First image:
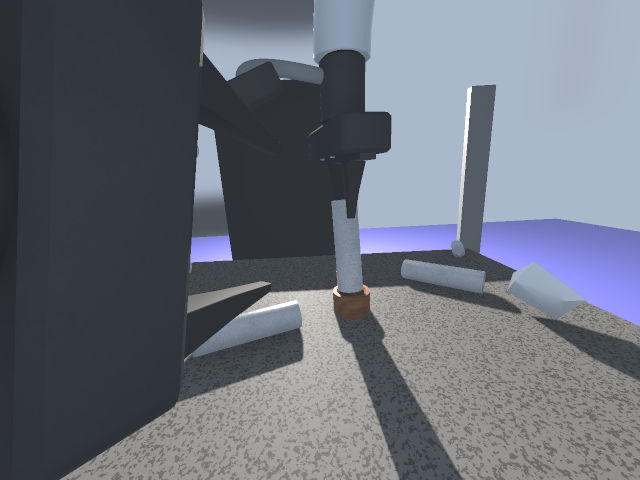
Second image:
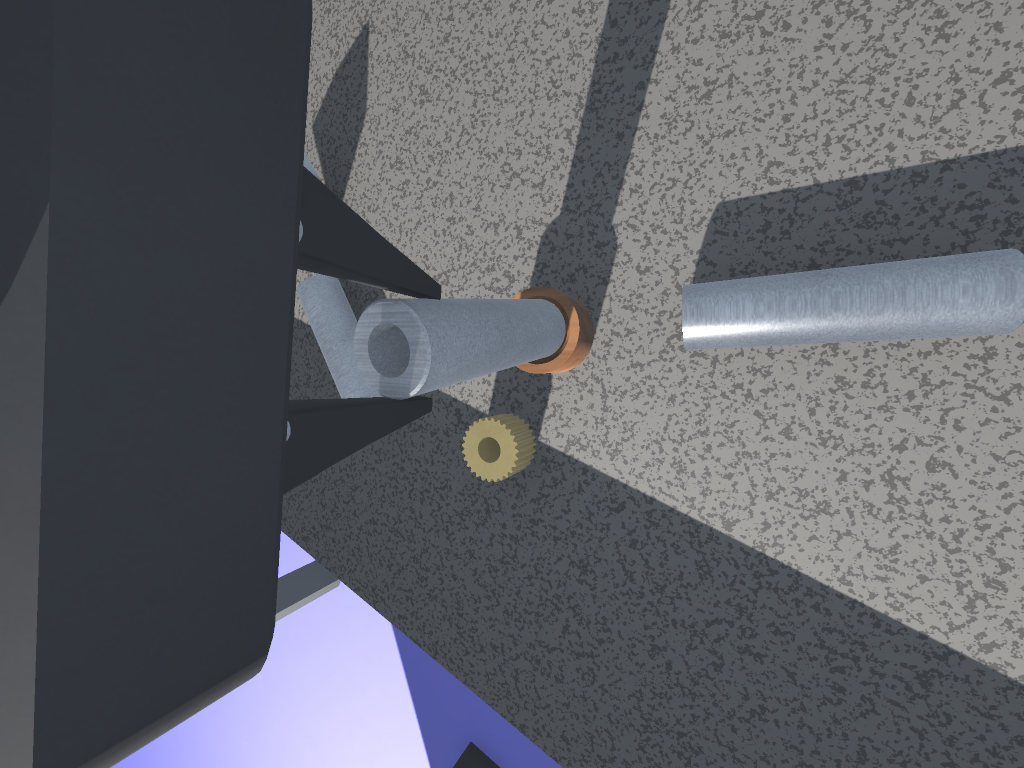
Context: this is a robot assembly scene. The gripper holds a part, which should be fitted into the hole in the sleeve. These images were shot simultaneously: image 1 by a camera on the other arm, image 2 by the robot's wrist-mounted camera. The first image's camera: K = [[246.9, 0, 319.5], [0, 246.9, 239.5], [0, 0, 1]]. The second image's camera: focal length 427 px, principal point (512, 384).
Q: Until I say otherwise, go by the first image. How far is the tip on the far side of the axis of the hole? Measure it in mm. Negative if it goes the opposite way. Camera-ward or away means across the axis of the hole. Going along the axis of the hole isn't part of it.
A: -1.0
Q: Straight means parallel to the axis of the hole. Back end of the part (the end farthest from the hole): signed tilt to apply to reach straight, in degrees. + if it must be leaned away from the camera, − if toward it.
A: -7.4°
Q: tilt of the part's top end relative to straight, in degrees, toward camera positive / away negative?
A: -7.4°
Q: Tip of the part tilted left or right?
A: Right
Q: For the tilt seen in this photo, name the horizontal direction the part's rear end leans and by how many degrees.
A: Left, 2.5°
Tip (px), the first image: (350, 288)
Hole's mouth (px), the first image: (351, 290)
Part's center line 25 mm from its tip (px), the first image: (349, 268)
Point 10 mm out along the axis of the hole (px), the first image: (351, 282)
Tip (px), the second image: (537, 328)
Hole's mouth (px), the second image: (537, 330)
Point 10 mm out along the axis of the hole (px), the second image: (529, 328)
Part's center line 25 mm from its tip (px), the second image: (515, 332)
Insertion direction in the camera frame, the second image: [0.45, -0.04, 0.89]
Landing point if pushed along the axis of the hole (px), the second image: (539, 329)
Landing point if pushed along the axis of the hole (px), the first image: (350, 290)
